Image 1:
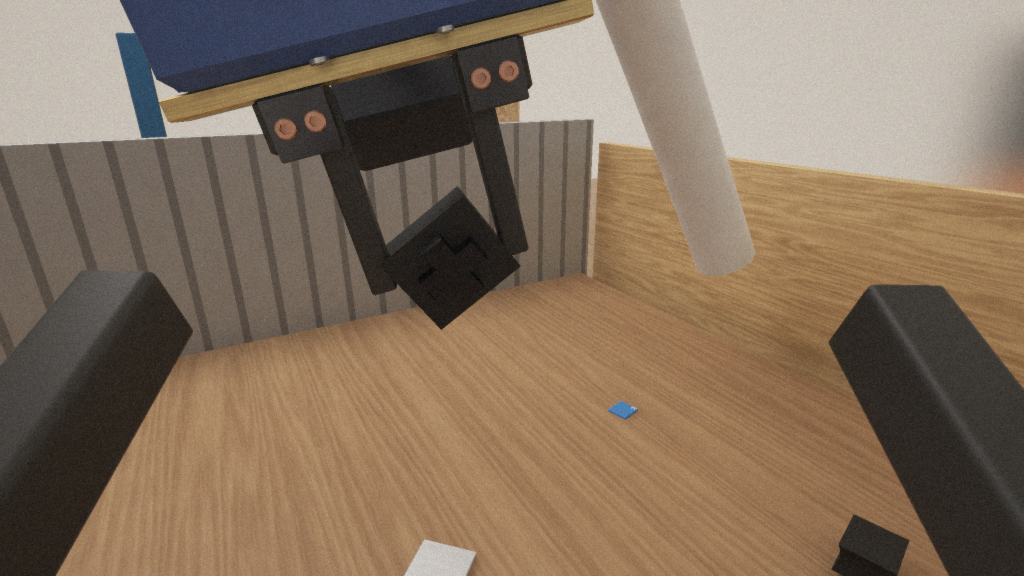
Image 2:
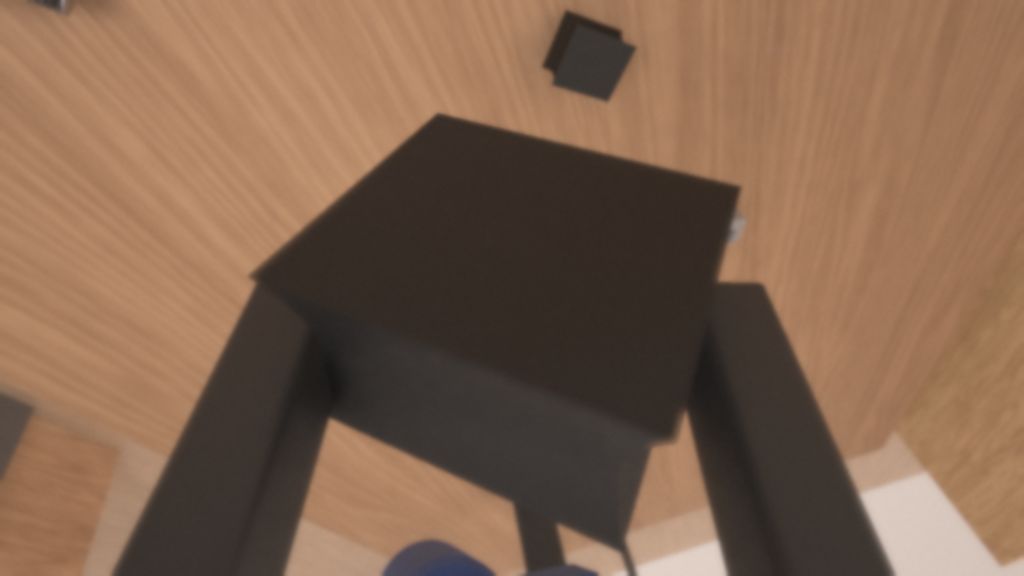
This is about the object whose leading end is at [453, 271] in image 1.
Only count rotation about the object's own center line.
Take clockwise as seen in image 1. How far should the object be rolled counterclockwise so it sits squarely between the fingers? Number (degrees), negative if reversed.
-24

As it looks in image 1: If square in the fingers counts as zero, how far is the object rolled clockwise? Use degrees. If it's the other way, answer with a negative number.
-24

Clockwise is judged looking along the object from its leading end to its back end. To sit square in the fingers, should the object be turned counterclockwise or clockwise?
Clockwise

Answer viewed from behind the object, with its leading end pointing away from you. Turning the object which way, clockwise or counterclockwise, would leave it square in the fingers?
Counterclockwise

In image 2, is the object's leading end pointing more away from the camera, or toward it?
Away
